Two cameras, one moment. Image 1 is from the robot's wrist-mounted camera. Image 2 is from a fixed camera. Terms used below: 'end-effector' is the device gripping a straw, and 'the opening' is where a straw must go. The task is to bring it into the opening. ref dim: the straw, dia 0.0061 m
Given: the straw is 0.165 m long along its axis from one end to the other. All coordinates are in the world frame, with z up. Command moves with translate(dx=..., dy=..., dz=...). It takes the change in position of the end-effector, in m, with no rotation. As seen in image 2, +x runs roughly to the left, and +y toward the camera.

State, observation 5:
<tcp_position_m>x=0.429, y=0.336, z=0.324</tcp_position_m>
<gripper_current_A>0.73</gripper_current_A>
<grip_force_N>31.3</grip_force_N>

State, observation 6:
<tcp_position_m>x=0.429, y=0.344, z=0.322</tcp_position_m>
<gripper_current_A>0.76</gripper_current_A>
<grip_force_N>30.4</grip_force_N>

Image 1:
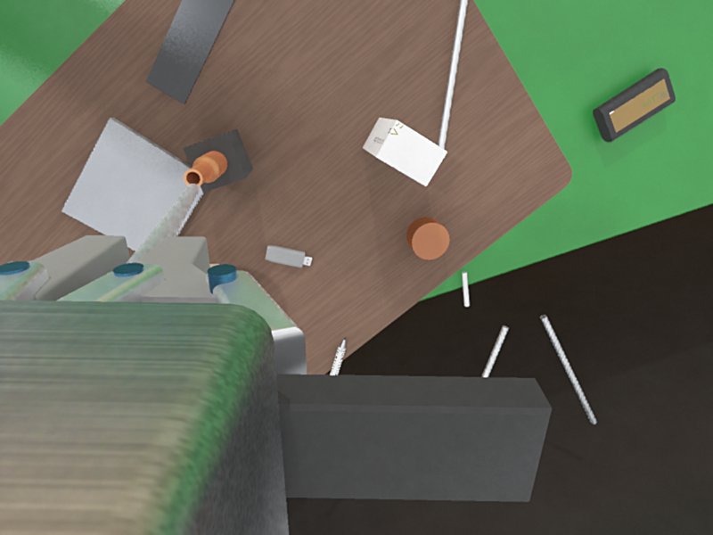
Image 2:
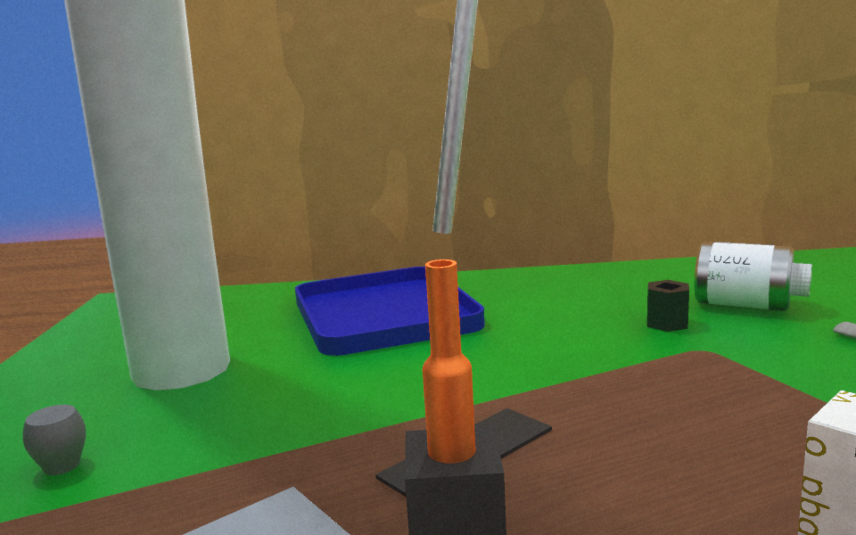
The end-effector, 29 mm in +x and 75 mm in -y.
translate(dx=0.029, dy=-0.075, dz=0.000)
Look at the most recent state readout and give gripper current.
0.76 A
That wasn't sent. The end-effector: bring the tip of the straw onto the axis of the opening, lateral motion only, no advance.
translate(dx=0.001, dy=-0.004, dz=0.000)
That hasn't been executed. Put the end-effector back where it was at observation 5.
translate(dx=0.000, dy=-0.008, dz=0.002)
